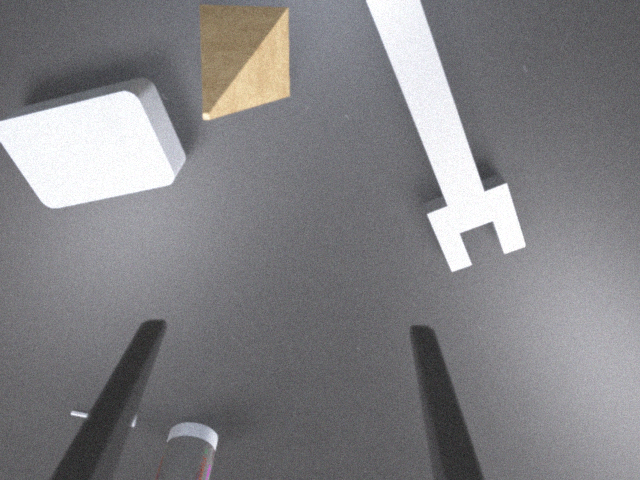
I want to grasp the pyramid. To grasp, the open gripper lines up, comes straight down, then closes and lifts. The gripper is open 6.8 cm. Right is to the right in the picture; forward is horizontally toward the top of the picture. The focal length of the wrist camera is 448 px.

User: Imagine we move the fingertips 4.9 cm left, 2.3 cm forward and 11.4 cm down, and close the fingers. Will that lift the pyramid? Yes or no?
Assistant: Yes

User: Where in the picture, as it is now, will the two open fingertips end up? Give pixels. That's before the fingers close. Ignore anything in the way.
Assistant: (123, 104) and (271, 106)

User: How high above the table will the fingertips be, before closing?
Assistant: 7.0 cm
